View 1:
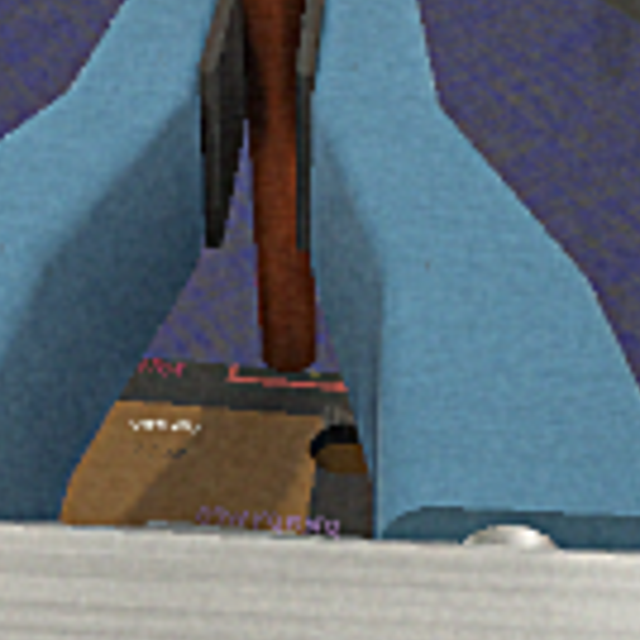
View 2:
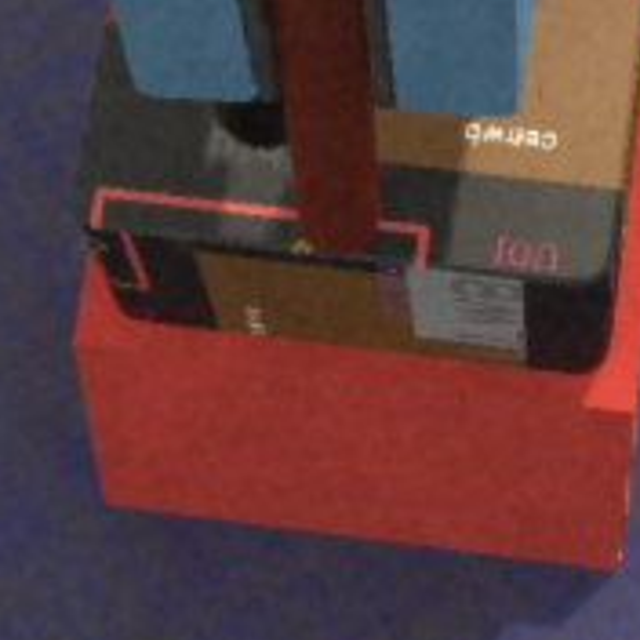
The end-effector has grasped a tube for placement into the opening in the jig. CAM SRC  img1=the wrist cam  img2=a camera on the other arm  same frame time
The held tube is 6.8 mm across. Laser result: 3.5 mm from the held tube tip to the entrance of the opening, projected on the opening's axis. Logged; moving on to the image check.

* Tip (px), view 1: [289, 354]
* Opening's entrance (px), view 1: [348, 446]
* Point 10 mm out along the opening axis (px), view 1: [350, 372]
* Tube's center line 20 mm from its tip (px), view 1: [282, 211]
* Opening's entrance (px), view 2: [267, 97]
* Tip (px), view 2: [338, 217]
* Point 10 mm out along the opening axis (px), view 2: [255, 51]
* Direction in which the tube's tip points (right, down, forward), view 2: [0.02, 0.37, 0.93]
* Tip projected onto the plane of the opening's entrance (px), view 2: [341, 231]
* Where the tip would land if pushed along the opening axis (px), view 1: [289, 377]
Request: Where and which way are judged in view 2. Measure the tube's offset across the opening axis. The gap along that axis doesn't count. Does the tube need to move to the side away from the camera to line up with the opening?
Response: Yes
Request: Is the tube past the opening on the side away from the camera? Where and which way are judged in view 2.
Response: No
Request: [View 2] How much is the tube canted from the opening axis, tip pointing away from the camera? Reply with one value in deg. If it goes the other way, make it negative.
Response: -2
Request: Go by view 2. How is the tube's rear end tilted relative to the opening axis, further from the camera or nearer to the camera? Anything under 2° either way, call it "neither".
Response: neither
